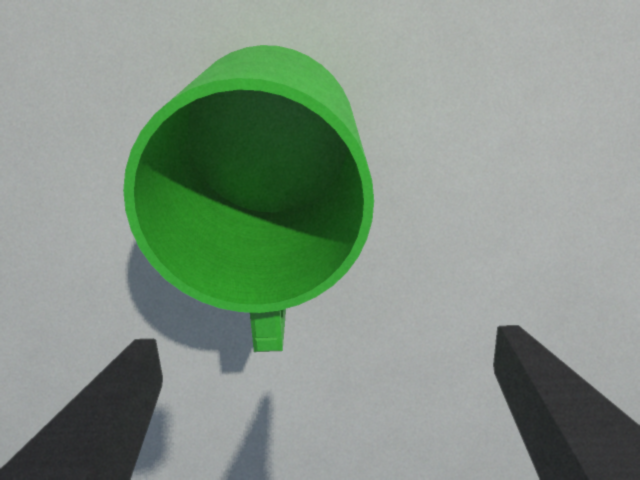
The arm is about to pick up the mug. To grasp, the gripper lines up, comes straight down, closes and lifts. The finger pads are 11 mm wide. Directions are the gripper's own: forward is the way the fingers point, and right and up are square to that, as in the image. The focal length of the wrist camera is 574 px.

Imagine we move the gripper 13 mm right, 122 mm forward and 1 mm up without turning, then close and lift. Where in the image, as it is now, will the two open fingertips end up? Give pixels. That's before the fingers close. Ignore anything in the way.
(268, 167) and (439, 161)

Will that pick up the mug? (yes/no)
yes

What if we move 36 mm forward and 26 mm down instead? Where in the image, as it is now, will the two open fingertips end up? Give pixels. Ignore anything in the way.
(205, 356) and (448, 347)

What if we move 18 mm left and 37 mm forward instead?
(123, 274) and (382, 265)
